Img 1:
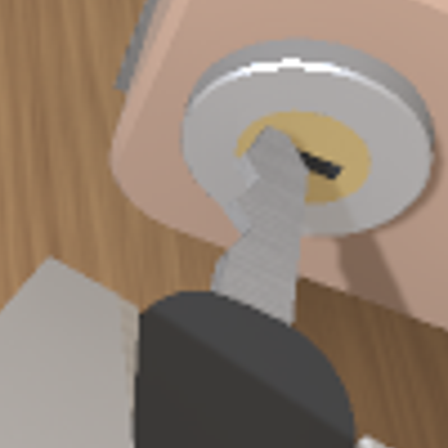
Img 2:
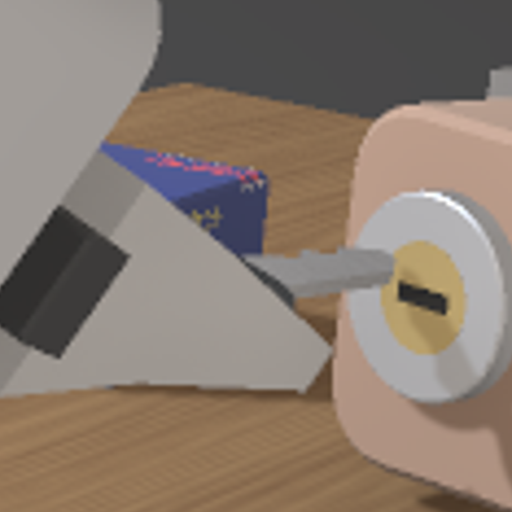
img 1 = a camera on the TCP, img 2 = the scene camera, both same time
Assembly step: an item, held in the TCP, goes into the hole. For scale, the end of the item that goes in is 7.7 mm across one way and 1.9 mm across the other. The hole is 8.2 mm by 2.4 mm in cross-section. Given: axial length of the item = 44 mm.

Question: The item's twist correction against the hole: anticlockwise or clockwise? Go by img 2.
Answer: The twist correction is anticlockwise.

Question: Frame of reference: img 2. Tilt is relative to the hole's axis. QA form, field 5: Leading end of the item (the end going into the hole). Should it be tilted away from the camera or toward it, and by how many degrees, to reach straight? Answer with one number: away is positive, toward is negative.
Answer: -3°

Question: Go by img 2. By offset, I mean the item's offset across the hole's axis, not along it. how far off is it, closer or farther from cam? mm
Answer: farther, 3.1 mm

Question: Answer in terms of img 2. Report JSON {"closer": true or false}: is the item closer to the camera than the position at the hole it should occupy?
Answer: {"closer": false}

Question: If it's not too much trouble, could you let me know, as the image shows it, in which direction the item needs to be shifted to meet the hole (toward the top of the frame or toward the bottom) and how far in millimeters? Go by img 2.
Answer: Toward the bottom of the frame, 4.9 mm
